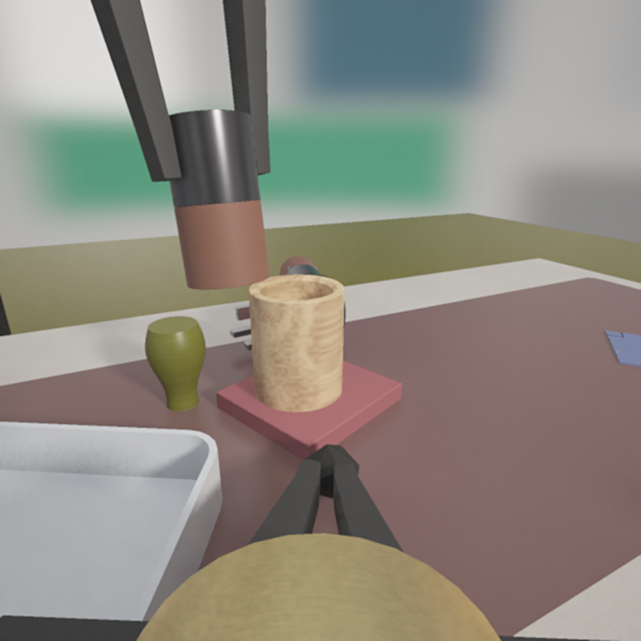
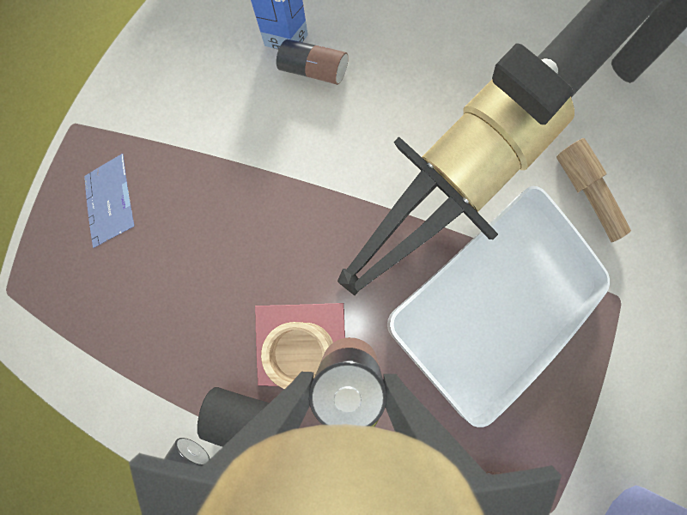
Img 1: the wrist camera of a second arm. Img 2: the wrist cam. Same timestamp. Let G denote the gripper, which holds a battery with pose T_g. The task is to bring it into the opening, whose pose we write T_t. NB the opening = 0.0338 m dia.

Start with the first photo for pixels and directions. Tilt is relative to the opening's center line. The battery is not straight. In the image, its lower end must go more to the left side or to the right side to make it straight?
left

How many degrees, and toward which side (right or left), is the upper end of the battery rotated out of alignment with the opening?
4° to the left

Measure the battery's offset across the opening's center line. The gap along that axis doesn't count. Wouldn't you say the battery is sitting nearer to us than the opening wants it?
Yes

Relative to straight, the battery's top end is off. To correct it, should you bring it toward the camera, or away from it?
toward

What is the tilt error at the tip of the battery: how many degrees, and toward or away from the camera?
6° toward the camera

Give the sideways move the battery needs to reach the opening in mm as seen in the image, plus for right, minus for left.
+29 mm

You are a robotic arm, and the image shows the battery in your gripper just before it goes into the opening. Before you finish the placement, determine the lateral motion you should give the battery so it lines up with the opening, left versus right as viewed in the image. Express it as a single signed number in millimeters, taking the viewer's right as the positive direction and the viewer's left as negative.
+29 mm

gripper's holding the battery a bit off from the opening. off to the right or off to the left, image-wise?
to the left
